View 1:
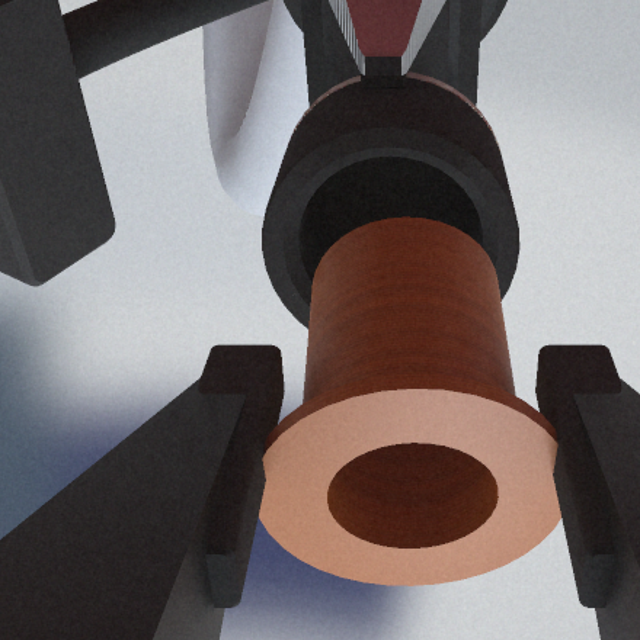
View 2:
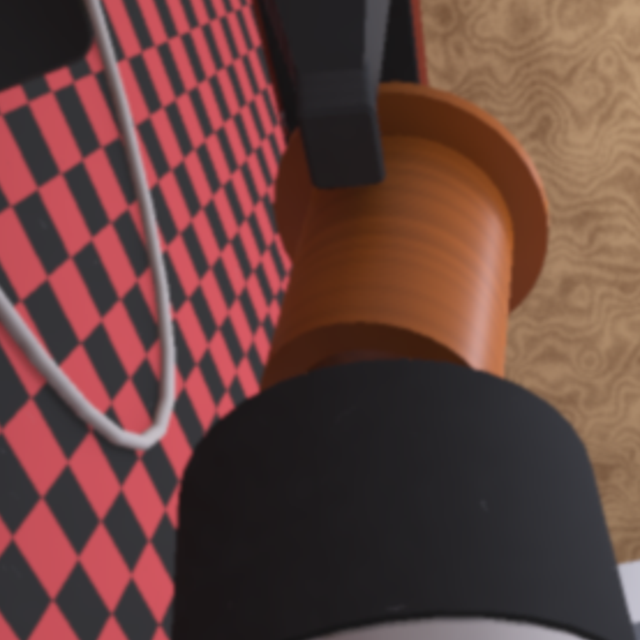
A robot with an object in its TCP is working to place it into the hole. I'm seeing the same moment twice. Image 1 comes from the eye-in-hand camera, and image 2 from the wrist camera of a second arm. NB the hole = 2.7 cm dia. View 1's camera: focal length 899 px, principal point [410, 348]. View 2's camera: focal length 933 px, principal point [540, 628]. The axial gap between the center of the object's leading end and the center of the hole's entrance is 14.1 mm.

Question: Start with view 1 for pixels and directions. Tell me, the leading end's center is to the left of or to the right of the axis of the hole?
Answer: Right

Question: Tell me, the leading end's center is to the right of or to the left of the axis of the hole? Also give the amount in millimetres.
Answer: 2.2 mm right

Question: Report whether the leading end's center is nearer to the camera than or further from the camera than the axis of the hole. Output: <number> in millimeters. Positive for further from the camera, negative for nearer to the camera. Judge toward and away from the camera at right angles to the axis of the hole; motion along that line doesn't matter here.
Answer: -0.6

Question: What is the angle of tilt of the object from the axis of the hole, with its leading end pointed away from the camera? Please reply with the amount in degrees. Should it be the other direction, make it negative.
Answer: -11

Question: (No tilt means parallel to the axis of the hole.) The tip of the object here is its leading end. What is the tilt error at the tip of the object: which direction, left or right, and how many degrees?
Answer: Left, 2°
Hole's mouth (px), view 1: [390, 250]
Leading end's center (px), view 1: [405, 294]
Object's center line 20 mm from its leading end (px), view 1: [409, 405]
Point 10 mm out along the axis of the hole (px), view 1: [389, 283]
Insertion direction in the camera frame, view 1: [0.00, -0.53, 0.85]
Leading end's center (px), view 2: [380, 419]
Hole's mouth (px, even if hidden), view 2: [394, 512]
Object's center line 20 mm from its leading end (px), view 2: [402, 293]
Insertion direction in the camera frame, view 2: [0.16, 0.84, -0.51]
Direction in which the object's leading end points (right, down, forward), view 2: [-0.03, 0.84, -0.54]
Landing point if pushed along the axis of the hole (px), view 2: [392, 527]
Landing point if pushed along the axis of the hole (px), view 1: [405, 247]

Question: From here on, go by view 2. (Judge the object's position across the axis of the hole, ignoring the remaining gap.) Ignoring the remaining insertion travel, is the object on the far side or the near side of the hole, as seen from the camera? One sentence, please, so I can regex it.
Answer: It is on the far side.

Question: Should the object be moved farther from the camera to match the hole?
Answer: No
